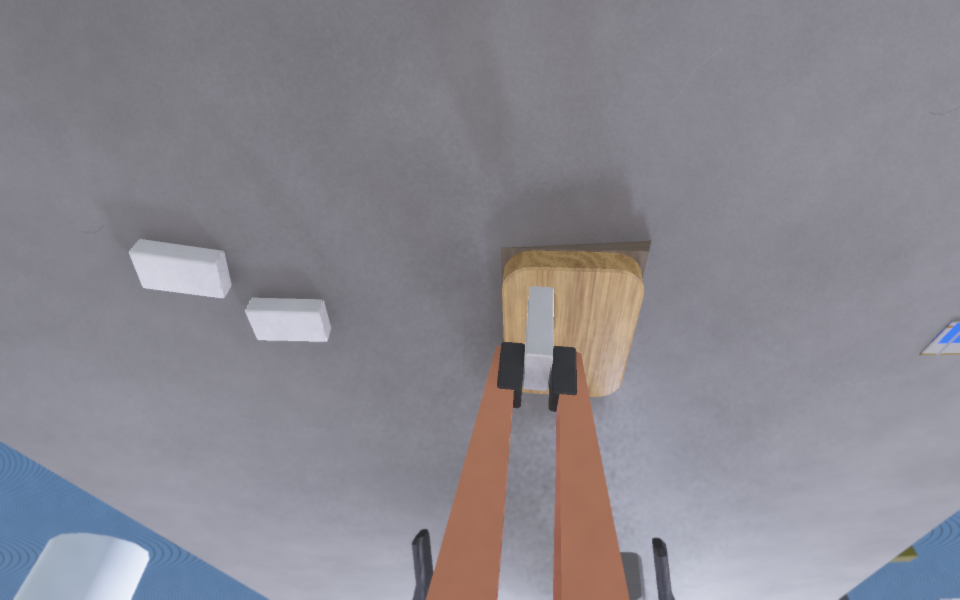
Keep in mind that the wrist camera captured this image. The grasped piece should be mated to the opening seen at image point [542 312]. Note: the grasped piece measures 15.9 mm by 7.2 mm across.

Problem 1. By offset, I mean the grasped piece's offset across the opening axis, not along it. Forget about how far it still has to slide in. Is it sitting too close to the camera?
Yes

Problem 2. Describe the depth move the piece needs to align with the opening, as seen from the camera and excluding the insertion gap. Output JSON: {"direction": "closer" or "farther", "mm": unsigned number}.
{"direction": "farther", "mm": 13}

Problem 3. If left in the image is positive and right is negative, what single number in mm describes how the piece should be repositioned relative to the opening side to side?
-1 mm

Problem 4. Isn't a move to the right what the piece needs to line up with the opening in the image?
Yes

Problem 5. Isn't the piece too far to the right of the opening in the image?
No
